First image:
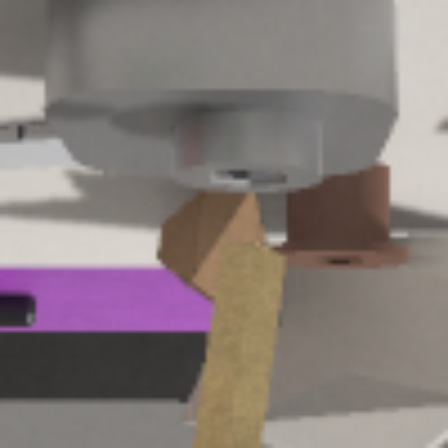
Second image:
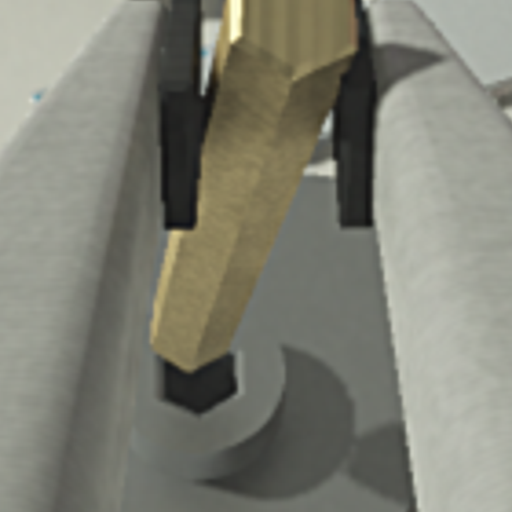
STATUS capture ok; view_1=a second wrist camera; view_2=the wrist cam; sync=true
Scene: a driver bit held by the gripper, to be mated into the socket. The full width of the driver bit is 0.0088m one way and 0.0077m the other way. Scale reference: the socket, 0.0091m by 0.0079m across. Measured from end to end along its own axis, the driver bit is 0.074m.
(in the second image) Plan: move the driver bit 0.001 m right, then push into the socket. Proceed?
No. Tilt the driver bit's tail end 6° left and 15° to the far side, pivoting on its tip. Roll it 3° counterclockwise, as seen from its tail end. Then make that move, and slide it straight in.
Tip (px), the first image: (253,254)
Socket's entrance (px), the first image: (247,178)
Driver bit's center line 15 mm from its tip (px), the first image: (236,372)
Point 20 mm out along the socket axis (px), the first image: (246,341)
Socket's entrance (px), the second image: (199,373)
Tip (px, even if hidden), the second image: (189,330)
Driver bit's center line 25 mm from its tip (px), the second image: (214,256)
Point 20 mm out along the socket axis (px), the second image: (192,273)
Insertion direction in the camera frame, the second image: [-0.03, 0.65, 0.76]
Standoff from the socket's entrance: 0.009 m
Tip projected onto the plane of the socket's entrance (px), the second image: (193,376)
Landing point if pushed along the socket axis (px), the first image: (253,177)
